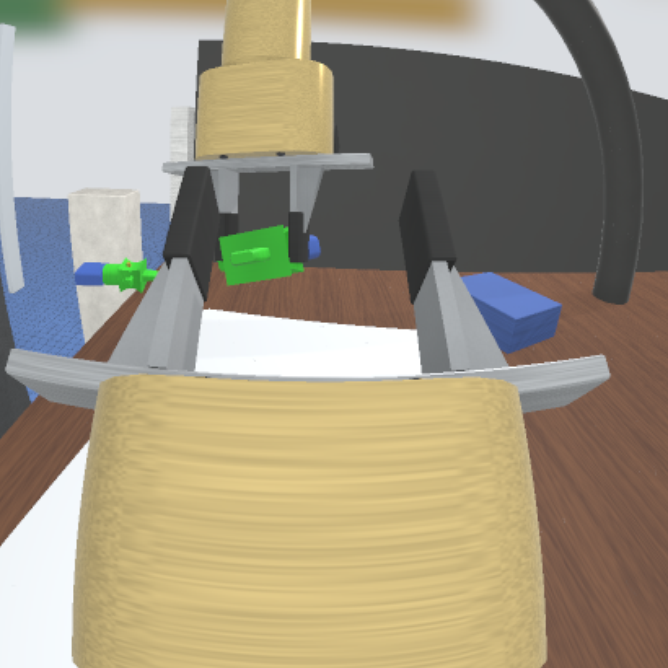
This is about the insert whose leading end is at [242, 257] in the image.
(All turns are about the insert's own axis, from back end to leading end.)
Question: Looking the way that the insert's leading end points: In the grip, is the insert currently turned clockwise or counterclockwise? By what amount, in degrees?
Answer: Clockwise, 11°
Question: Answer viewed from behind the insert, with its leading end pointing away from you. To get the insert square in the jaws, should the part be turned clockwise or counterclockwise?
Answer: Counterclockwise
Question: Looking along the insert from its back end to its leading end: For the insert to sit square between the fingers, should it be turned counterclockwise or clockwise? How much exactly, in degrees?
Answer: Counterclockwise, 11°
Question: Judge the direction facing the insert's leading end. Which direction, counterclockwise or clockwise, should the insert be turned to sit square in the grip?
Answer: Clockwise
